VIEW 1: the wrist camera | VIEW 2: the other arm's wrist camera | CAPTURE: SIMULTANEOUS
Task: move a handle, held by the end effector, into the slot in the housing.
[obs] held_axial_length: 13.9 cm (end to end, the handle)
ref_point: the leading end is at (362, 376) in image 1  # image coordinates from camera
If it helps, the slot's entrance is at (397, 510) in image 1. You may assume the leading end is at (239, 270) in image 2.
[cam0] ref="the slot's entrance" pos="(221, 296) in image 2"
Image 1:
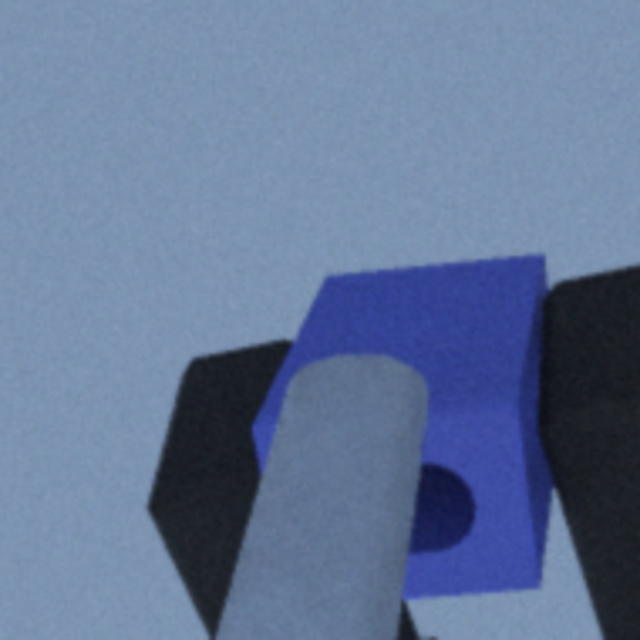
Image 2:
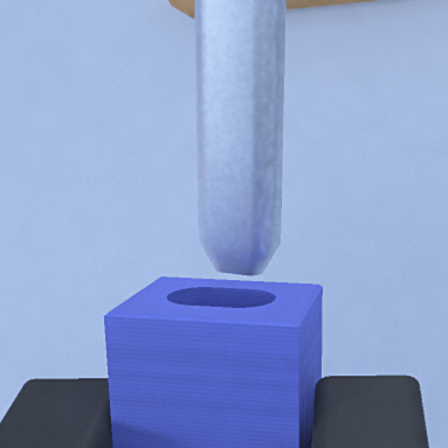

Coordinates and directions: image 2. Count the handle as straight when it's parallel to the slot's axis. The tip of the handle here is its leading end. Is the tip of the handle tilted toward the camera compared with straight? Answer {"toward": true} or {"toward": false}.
{"toward": false}

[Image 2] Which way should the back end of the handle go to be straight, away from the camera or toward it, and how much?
Away from the camera, 4 degrees.

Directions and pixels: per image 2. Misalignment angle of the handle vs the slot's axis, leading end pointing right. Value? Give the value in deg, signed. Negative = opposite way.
-1

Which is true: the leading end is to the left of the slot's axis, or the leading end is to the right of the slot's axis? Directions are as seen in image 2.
right

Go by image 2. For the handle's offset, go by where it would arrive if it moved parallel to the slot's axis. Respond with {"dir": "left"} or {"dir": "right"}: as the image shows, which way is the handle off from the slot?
{"dir": "right"}

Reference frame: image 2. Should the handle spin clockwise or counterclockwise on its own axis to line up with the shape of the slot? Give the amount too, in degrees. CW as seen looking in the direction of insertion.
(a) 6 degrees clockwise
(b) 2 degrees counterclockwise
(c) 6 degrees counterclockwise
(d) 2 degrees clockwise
c

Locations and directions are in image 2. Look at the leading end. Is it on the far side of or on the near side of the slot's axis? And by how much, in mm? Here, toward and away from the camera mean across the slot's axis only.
far side, 11 mm

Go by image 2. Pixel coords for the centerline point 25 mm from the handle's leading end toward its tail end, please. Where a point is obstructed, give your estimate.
(239, 67)

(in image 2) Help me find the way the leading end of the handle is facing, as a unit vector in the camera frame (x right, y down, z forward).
[-0.04, 0.95, 0.32]

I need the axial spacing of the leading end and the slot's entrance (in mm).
0 mm

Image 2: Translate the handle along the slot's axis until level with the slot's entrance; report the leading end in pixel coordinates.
(239, 272)

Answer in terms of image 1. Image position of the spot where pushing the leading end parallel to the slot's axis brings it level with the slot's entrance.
(363, 375)
